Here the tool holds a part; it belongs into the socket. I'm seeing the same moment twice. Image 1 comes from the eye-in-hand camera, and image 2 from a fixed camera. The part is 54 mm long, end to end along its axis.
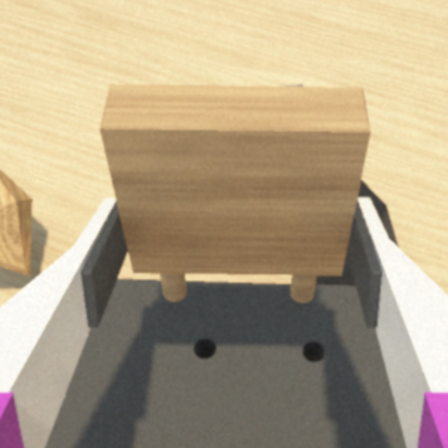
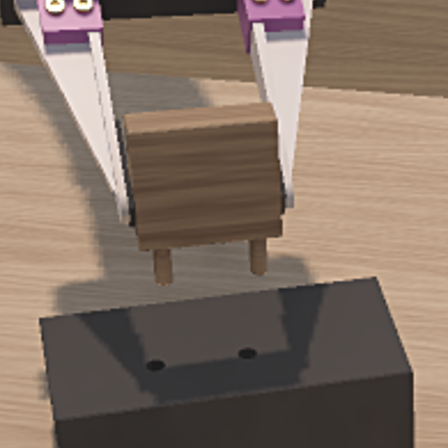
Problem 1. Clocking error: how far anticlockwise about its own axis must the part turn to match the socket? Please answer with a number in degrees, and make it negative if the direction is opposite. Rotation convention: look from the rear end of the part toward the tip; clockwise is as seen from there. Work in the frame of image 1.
-1
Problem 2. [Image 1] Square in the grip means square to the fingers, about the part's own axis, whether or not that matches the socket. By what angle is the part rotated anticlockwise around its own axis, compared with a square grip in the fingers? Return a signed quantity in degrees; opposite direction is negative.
0
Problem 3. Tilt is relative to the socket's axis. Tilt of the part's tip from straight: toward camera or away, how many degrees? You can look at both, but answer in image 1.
Toward, 2°
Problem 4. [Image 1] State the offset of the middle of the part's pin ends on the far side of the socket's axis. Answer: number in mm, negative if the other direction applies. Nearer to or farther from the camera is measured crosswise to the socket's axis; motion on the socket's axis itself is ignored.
-1
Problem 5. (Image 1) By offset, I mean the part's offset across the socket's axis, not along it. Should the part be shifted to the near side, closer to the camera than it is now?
No
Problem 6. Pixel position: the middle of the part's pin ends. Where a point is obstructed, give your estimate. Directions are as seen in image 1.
[238, 293]
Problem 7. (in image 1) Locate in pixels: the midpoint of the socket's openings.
[259, 350]
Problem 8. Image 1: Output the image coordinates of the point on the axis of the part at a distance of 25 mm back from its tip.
[237, 222]
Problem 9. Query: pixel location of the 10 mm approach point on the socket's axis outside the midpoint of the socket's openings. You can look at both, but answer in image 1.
[260, 332]
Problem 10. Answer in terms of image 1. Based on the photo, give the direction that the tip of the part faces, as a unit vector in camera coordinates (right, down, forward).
[-0.02, 0.66, 0.75]
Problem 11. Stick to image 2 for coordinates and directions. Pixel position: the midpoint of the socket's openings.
[201, 359]
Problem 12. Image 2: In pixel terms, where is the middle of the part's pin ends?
[212, 276]
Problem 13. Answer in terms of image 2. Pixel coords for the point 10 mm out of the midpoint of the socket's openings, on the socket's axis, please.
[198, 332]
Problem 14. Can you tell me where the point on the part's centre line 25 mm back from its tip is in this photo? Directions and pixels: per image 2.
[207, 205]
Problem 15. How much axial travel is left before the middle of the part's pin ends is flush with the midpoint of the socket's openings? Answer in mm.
29 mm
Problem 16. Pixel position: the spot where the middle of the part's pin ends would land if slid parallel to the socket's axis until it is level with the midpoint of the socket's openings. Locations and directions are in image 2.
[220, 355]
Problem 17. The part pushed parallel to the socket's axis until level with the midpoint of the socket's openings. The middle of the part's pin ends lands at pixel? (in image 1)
[237, 351]
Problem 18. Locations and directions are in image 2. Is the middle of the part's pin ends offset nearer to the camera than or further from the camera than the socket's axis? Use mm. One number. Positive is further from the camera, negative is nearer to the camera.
+1
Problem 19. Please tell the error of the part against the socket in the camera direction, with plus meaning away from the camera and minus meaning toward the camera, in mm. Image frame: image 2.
+1 mm
